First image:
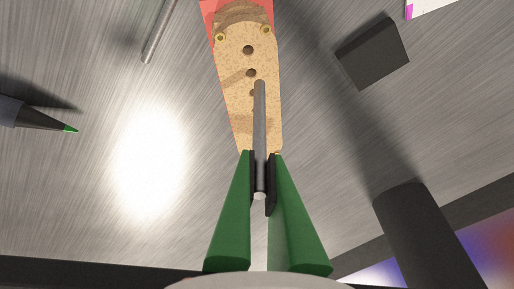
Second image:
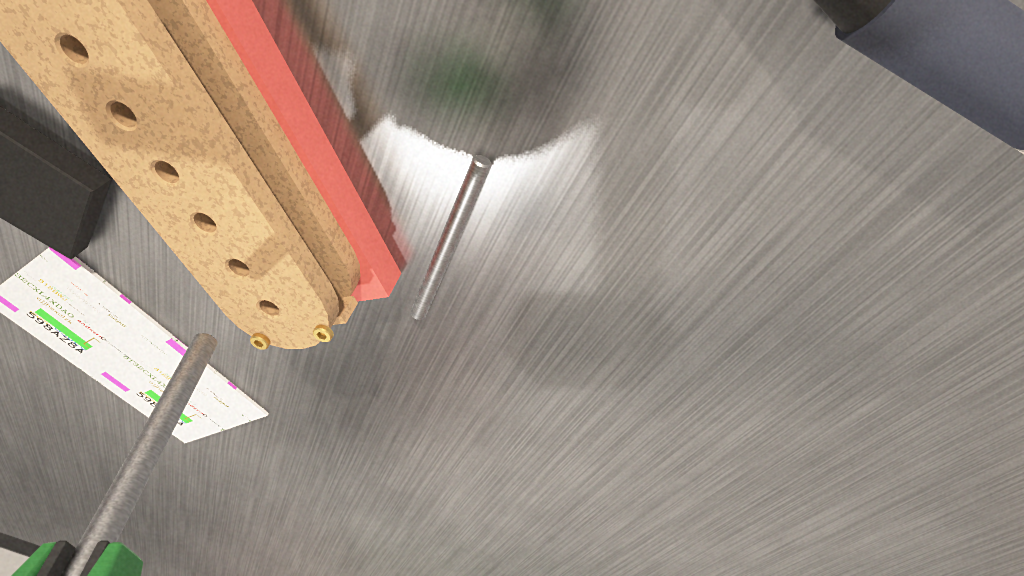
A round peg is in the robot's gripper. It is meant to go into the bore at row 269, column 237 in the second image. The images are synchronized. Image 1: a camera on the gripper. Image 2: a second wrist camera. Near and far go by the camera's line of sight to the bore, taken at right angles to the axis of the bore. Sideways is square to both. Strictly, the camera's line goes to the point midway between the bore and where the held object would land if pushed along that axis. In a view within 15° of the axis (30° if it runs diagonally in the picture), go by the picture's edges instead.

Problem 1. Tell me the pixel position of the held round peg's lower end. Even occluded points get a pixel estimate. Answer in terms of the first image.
[259, 83]
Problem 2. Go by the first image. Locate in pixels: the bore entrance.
[251, 73]
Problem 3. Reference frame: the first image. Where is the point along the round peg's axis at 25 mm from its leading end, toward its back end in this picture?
[259, 115]
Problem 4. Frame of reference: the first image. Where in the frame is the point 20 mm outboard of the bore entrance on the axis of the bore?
[256, 96]
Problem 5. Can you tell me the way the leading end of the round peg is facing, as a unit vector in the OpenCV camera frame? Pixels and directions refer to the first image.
[0.00, -0.71, 0.70]
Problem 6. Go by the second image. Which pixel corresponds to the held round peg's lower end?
[206, 339]
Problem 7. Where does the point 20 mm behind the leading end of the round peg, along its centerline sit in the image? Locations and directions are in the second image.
[170, 406]
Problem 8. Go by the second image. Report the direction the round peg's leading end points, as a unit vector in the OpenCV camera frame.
[0.00, -0.69, 0.73]
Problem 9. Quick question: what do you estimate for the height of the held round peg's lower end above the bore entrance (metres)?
0.0187
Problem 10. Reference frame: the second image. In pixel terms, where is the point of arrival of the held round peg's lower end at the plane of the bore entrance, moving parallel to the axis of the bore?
[246, 291]
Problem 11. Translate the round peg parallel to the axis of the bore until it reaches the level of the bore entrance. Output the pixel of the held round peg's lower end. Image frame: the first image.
[254, 61]
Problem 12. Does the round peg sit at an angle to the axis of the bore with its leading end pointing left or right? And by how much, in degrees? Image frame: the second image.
10° left
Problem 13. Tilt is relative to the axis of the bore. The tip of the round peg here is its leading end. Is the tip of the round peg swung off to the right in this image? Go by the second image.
No.
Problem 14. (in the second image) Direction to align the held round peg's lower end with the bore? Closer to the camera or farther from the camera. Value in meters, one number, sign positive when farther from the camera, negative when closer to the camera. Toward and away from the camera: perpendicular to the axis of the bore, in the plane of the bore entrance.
-0.0055
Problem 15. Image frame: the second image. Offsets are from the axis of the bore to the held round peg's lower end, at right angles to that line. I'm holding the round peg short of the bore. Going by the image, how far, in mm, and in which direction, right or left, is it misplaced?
5.5 mm, right
